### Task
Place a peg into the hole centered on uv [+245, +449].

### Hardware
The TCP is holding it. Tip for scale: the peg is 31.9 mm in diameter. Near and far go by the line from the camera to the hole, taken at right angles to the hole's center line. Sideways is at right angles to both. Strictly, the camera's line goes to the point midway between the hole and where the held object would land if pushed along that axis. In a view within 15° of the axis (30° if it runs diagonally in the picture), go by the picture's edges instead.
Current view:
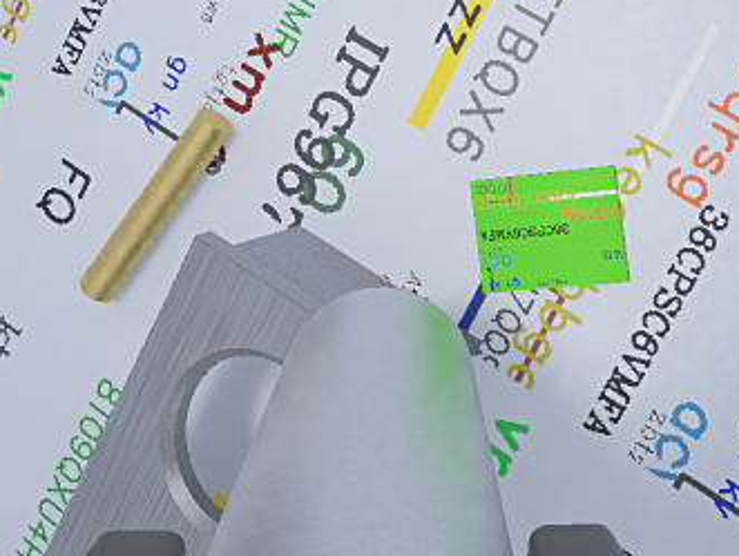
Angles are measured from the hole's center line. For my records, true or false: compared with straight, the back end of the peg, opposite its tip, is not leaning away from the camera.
True
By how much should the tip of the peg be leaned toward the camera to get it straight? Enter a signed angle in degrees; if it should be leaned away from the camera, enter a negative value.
19.1°
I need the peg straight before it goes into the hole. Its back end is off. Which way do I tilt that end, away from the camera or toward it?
Away from the camera.
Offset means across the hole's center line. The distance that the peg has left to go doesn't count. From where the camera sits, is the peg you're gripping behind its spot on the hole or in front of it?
In front
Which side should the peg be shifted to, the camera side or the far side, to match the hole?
The far side, 39.4 mm.
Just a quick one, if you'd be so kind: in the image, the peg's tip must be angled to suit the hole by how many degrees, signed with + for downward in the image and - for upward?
+13.1°
